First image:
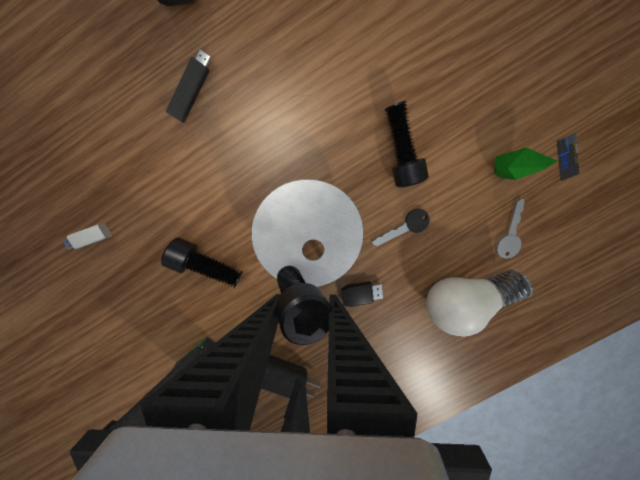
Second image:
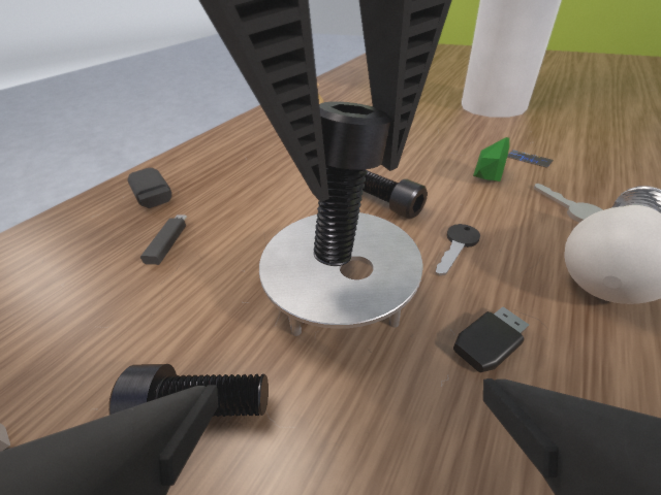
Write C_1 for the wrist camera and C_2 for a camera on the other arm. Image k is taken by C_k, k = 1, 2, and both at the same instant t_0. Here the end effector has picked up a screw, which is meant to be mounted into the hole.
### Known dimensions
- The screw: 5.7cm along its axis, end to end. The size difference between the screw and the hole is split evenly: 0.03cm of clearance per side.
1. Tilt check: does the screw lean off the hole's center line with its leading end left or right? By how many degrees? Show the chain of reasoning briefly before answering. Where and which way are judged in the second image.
Leading end at (332, 255)
50 mm back along its center line: (349, 131)
If it were straight, that would be at (325, 137)
The difference has a component of 24.3 px right
At about 3.13 px/mm, that's 24.3 / 3.13 = 7.8 mm
Its back end leans asin(7.8 / 50) = 9° that way, so its leading end points left
Final answer: left, 9°
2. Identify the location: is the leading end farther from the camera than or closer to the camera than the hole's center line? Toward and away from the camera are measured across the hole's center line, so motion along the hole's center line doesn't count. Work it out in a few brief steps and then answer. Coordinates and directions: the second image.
The second image: leading end at (332, 255), hole at (356, 267)
The first image: leading end at (288, 276), hole at (313, 250)
Let g be the gap along the axis, d the offset away from the second image's camera, and s the offset to the right in the second image
s ≈ -10.5 mm
In the second image it looks 4.7 mm out along the axis: 0.71 g + 0.7 d + 0.03 s = 4.7
In the first image it looks 14.6 mm out along the axis: 0.31 g - 0.77 d + 0.56 s = 14.6
Solving: g = 23.8 mm, d = -17.0 mm
Final answer: closer
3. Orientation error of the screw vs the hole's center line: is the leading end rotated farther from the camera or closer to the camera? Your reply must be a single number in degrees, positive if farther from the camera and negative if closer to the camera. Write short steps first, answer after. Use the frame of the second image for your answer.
If it were straight, the screw would be seen about 48° from end-on
It's seen about 55° from end-on
Its back end leans 55 - 48 = 7° farther from the camera, so its leading end points closer to the camera
Final answer: -7
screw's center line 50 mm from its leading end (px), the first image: (304, 314)
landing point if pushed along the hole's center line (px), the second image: (334, 294)
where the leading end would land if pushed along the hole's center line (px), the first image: (290, 263)
